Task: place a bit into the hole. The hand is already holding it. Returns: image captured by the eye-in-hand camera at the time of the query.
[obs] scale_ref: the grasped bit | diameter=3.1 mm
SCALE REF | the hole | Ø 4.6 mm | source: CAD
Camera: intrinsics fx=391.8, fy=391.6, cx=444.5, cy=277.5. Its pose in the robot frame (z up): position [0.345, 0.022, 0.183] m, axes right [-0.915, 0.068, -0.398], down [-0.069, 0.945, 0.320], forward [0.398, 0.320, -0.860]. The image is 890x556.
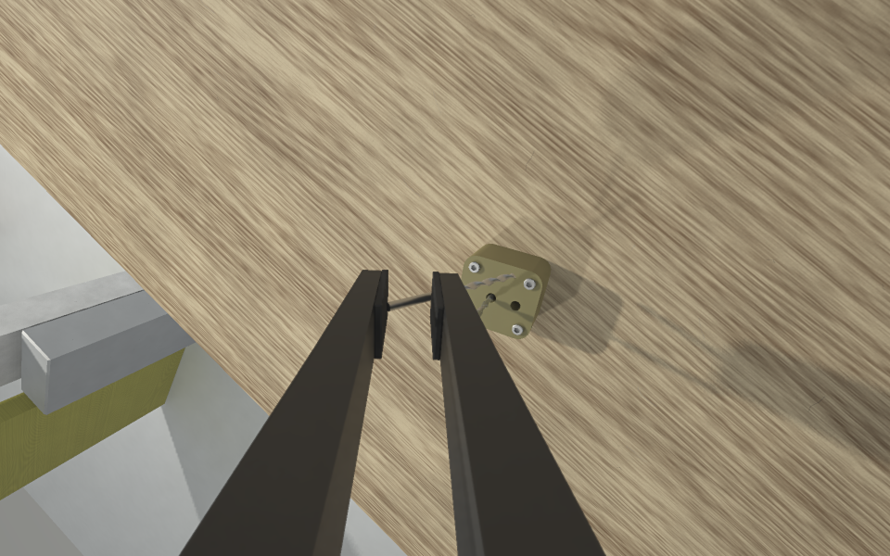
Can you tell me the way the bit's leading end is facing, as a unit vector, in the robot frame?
[-0.49, 0.07, -0.87]
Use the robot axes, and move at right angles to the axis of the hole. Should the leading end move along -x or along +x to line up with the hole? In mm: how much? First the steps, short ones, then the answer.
Move right ≈ -0.9 mm, along [-1.00, 0.07, 0.00]
Move toward the bottom of the picture ≈ 18.7 mm, along [0.07, 1.00, 0.00]
x: -0.9 × -1.0 + 18.7 × 0.07 = 2.2 mm
So: 2.2 mm +x
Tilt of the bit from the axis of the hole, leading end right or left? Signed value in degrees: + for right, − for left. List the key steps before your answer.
Leading end at (513, 275)
50 mm back along its center line: (408, 301)
If it were straight, that would be at (471, 328)
The difference has a component of 72.4 px left
At about 2.94 px/mm, that's 72.4 / 2.94 = 24.6 mm
Its tail end leans asin(24.6 / 50) = 29° that way, so its leading end points right
So: 29
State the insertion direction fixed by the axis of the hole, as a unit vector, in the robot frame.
[0.00, 0.00, -1.00]
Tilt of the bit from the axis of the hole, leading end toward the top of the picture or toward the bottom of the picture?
down
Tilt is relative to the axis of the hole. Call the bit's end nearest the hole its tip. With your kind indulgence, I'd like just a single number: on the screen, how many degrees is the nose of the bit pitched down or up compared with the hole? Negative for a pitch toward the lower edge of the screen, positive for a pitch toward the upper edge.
-2°
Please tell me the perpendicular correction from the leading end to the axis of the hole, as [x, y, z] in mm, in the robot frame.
[2.3, 18.6, 0.0]
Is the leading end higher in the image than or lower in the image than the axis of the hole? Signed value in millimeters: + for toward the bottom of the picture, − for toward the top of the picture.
-18.7
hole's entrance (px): (515, 306)
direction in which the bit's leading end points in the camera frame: [0.80, -0.18, 0.58]
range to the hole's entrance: 18.0 cm
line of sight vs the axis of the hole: 27°
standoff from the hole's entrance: 11.9 mm
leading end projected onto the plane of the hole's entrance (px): (520, 267)
